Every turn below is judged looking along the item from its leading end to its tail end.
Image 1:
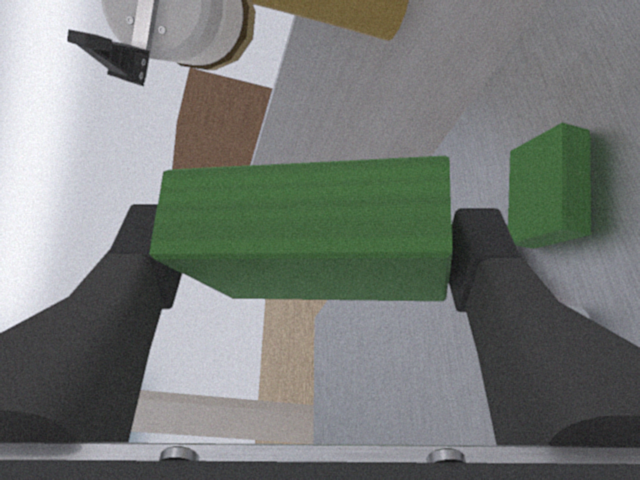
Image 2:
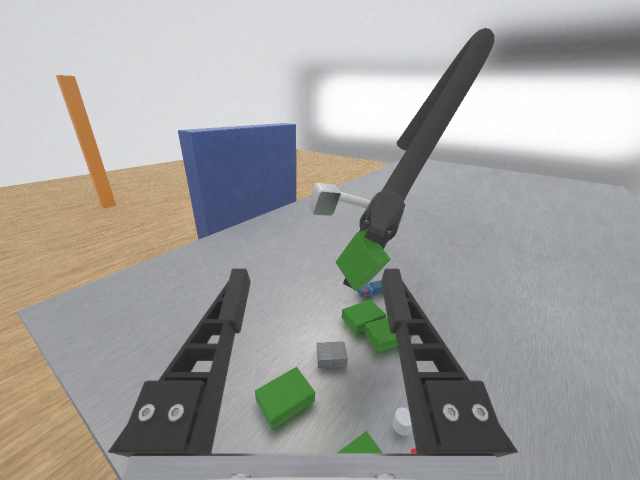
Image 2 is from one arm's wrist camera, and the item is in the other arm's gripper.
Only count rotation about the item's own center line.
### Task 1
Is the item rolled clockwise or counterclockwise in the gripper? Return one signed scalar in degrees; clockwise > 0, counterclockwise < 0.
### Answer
13
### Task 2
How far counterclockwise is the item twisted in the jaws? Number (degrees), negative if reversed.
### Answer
-13
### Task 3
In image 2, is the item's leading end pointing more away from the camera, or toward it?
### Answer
toward
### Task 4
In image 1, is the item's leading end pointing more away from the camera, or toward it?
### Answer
away
